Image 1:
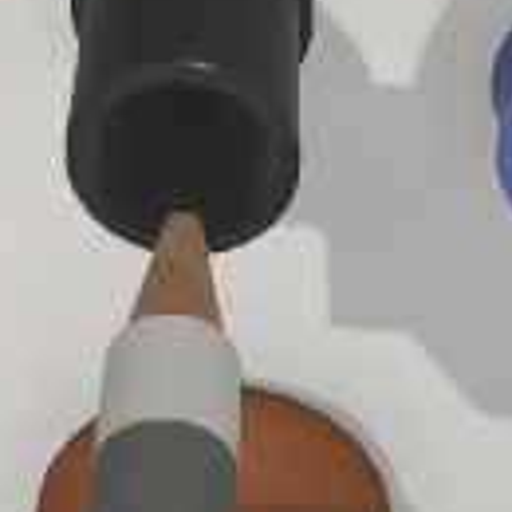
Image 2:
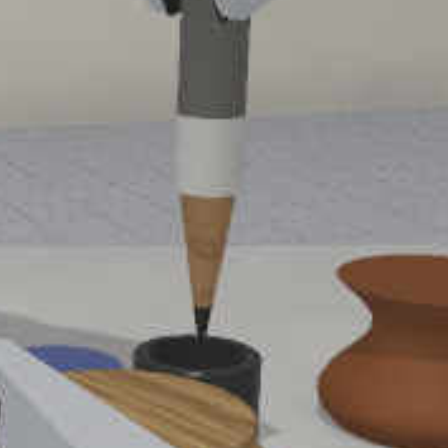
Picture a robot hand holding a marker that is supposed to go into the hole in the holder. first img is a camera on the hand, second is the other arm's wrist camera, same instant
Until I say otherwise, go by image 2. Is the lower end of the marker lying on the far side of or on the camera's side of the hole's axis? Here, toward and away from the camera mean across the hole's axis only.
far side
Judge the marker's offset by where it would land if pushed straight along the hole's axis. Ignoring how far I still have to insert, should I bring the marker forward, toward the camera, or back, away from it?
I should bring it forward.
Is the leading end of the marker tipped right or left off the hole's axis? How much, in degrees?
0°
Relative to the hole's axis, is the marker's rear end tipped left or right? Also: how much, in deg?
0°
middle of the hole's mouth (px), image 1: x=183, y=164
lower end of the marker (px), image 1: x=186, y=185
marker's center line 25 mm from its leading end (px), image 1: x=176, y=318
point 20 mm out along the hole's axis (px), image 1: x=176, y=266
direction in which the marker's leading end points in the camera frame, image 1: [-0.10, -0.68, 0.73]
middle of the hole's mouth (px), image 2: x=197, y=353
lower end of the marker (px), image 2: x=201, y=341
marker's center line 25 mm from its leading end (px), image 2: x=206, y=228
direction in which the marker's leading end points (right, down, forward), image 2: [-0.01, 0.97, 0.24]
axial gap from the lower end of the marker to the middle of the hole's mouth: 2.3 mm
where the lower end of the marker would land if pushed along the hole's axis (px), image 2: x=200, y=351
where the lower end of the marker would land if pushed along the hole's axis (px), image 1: x=186, y=174
